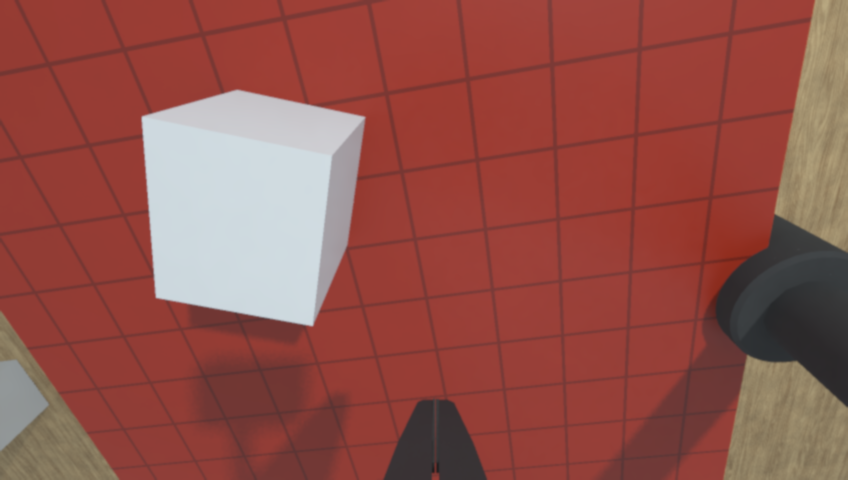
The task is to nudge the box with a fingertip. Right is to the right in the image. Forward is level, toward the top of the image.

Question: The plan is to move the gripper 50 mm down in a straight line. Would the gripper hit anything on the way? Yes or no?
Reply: No
